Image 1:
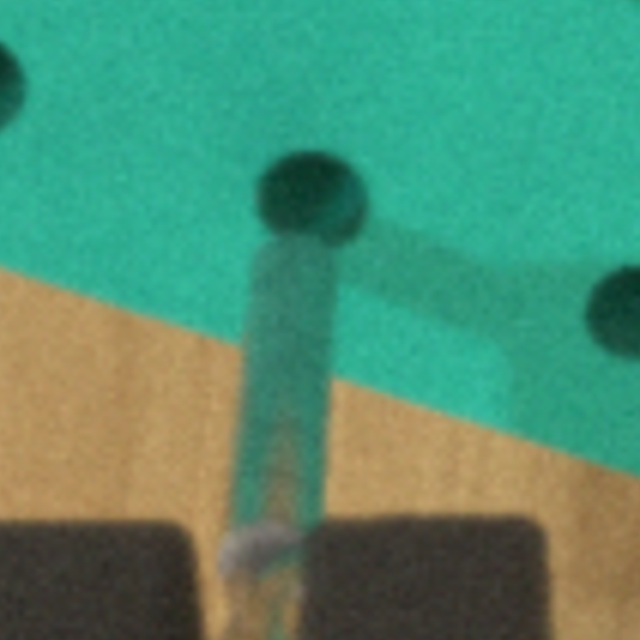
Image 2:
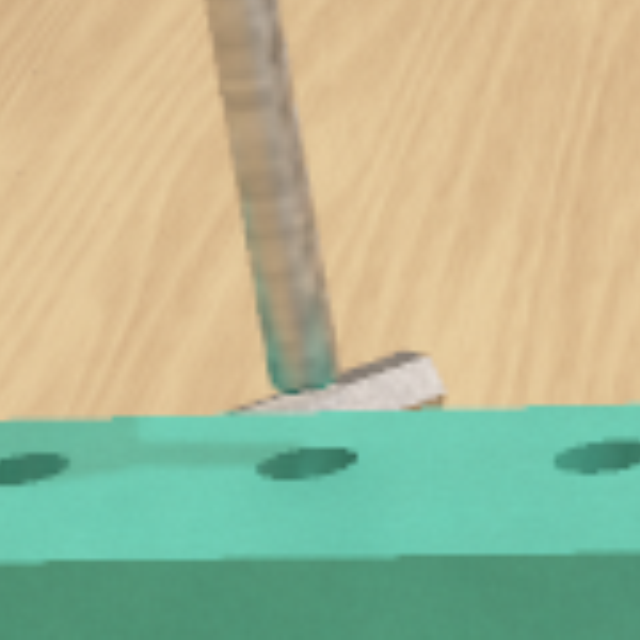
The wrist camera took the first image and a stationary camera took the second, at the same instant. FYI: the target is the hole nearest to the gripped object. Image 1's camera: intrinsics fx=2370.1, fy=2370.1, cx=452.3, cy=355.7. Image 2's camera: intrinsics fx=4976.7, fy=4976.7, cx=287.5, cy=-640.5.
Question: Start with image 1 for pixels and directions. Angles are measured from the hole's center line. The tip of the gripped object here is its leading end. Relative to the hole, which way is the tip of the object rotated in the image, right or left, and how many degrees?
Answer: Left, 1.9 degrees
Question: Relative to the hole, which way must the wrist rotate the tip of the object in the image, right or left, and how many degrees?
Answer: Right, 1.9 degrees
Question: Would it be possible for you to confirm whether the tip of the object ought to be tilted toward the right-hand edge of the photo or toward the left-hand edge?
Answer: It ought to be tilted toward the right-hand edge.
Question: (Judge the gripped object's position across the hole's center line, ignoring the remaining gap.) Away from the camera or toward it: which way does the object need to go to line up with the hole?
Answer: toward
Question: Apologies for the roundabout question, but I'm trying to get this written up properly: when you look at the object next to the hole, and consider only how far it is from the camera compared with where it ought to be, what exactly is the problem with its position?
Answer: It's too far from the camera
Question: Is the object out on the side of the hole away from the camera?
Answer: Yes
